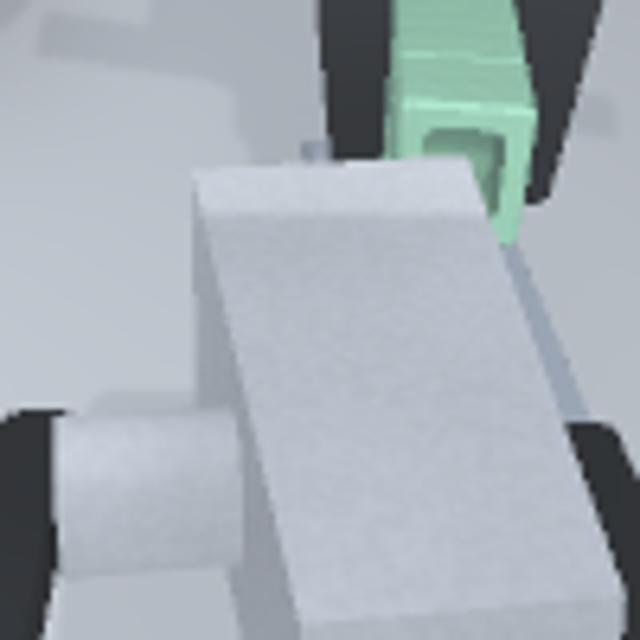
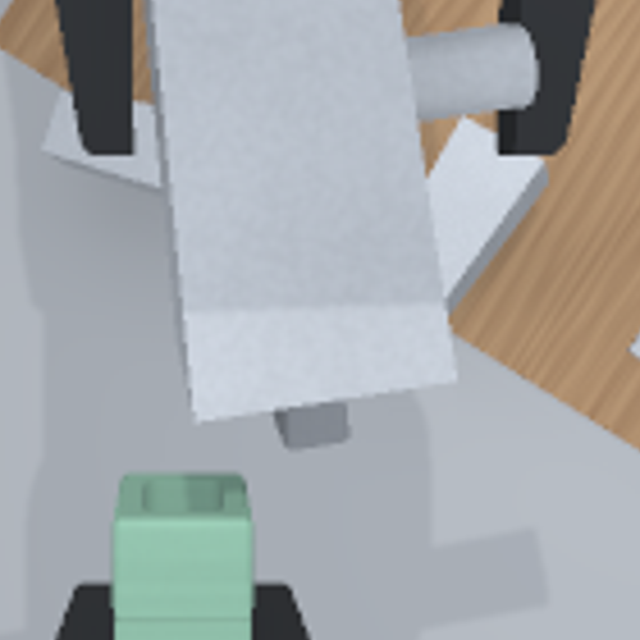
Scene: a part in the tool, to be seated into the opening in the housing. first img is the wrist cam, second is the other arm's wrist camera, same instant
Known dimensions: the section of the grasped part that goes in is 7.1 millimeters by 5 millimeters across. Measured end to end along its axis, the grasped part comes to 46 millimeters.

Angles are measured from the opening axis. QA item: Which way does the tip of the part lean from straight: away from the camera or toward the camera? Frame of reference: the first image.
The tip leans 5.9° away from the camera.
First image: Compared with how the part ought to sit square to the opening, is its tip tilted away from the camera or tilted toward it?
Away from the camera
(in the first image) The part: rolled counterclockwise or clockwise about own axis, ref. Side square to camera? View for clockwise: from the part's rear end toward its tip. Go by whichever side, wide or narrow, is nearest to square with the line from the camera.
Clockwise
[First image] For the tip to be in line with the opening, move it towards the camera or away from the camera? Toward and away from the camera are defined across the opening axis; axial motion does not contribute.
Towards
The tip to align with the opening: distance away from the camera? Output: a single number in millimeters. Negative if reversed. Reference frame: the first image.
-3
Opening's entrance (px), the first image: (460, 177)
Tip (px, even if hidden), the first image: (316, 252)
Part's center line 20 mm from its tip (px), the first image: (363, 417)
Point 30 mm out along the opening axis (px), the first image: (496, 476)
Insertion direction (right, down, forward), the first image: [0.01, -0.45, 0.89]
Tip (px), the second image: (311, 430)
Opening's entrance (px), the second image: (182, 495)
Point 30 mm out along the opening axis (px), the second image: (182, 80)
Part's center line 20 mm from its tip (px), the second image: (279, 174)
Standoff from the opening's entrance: 4 mm
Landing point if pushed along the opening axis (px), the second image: (310, 476)
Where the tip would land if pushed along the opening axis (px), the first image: (317, 222)
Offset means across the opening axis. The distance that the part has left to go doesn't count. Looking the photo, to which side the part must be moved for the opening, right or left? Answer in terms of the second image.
Left
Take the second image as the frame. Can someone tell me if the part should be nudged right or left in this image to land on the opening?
It should be nudged left.
